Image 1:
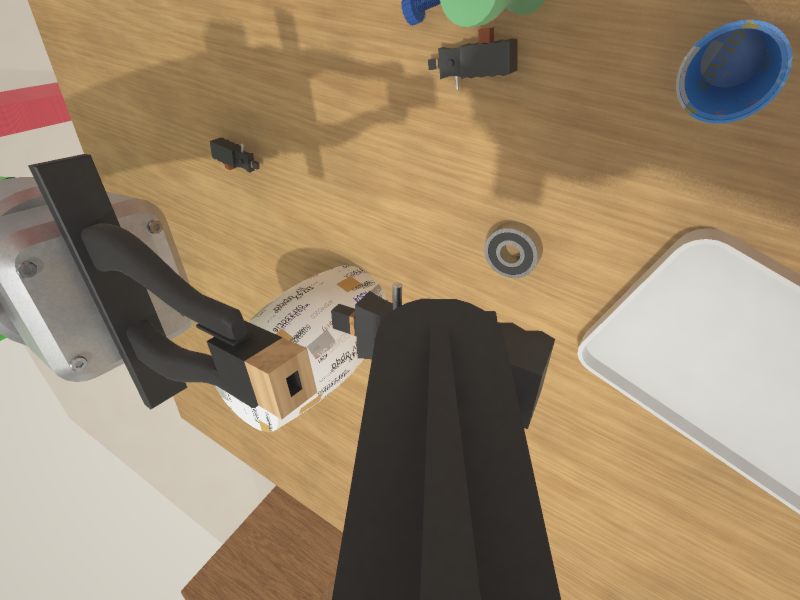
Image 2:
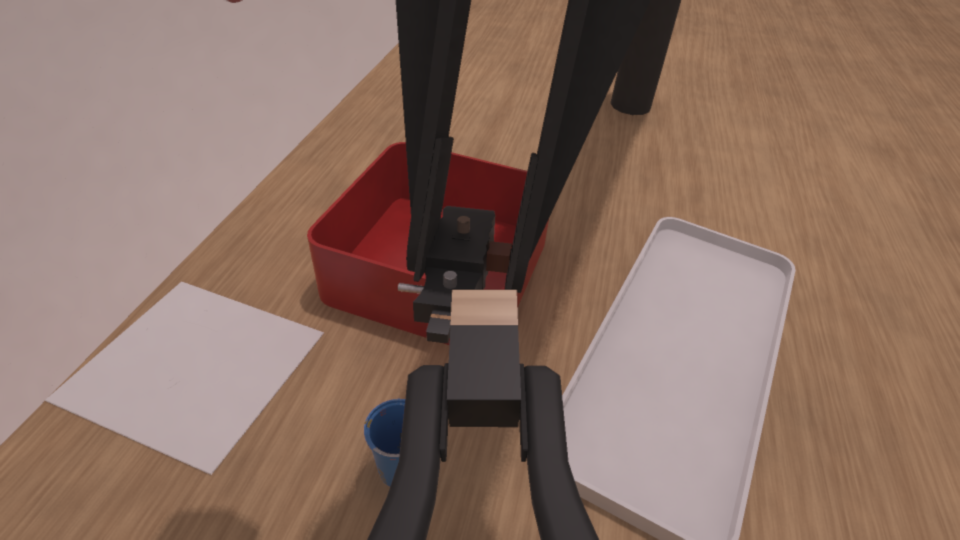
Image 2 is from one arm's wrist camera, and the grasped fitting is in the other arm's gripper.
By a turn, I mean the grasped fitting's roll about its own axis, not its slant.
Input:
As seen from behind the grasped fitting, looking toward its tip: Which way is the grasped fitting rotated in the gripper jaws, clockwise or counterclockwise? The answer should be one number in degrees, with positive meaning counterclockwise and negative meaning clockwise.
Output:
-6
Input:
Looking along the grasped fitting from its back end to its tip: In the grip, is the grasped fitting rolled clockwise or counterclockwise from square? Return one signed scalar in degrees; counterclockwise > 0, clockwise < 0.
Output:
-6
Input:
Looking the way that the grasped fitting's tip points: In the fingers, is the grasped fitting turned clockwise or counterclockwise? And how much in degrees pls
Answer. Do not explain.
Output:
Clockwise, 6 degrees
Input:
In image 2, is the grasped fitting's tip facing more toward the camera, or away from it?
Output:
Toward
